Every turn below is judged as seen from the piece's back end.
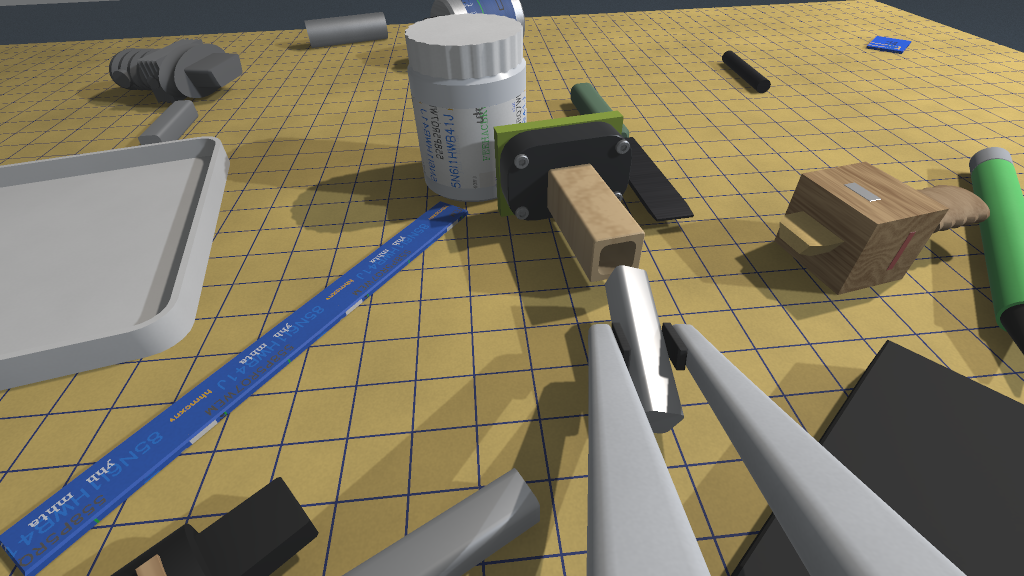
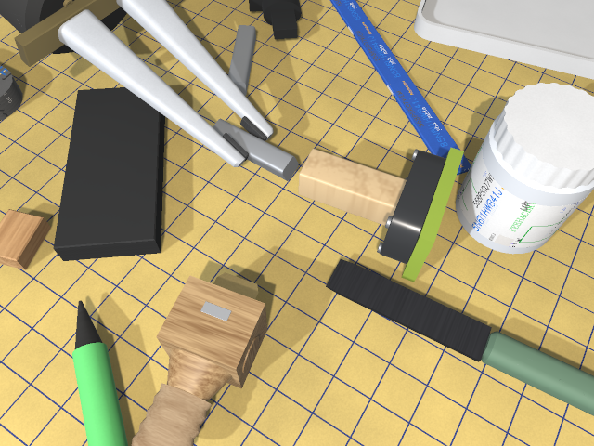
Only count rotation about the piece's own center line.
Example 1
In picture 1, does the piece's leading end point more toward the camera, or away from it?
away
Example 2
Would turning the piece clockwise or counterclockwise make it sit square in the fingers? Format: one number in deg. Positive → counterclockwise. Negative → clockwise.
18
